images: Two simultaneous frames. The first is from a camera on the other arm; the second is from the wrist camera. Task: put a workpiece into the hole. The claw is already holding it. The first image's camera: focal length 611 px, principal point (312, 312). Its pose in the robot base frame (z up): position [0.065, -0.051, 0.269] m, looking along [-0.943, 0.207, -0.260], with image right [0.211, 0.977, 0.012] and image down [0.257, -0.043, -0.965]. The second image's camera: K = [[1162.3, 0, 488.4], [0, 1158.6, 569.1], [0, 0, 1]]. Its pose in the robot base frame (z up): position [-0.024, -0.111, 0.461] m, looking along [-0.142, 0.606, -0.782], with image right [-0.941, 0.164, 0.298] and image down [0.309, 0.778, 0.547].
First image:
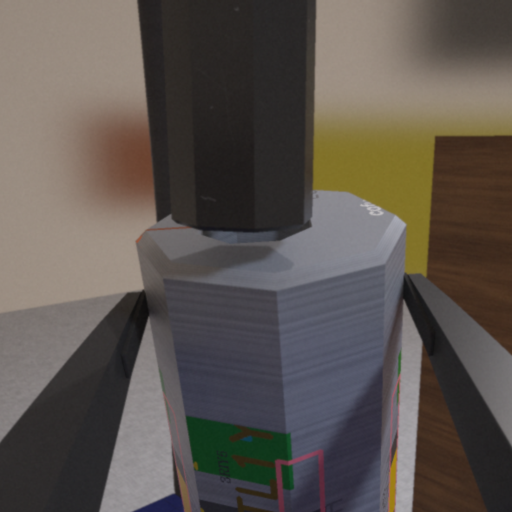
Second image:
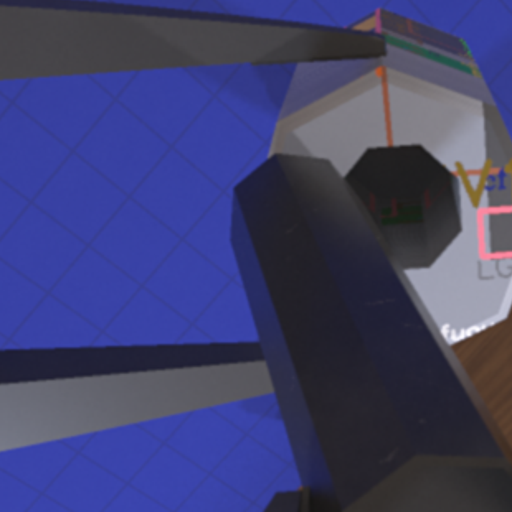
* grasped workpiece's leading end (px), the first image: (243, 222)
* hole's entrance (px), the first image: (255, 222)
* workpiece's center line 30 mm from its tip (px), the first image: (241, 31)
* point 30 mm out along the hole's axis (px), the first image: (242, 63)
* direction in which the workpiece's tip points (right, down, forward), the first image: [-0.02, 0.96, 0.29]
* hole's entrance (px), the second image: (399, 209)
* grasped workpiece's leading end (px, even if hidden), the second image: (295, 218)
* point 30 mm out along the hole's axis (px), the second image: (403, 258)
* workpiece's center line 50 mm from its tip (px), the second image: (344, 329)
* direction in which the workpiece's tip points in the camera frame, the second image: [-0.27, -0.56, 0.79]
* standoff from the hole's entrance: 7 mm
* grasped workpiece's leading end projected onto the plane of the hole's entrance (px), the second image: (297, 209)
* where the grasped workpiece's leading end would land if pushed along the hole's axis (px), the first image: (247, 257)
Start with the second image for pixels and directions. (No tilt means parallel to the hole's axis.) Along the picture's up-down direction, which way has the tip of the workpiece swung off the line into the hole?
Upward
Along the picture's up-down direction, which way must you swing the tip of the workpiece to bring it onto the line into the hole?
Downward
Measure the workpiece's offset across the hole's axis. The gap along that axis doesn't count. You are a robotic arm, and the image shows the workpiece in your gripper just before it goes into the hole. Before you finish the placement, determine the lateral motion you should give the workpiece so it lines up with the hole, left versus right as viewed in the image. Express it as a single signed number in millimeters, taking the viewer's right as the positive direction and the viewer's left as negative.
+18 mm
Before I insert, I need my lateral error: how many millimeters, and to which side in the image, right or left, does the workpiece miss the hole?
18 mm, left
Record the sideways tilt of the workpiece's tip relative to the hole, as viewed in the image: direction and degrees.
Left, 11°
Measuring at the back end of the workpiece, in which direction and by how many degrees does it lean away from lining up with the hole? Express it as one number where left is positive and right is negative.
-11°
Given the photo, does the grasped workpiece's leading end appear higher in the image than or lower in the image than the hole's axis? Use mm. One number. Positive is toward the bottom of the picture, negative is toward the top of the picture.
0
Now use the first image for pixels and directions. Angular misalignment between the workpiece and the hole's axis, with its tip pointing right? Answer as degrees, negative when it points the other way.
-4
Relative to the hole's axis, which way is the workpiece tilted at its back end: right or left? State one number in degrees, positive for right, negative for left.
4
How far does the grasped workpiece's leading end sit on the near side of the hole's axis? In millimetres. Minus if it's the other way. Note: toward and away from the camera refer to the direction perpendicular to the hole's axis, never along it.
18
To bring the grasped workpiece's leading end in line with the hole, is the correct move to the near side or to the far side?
far side
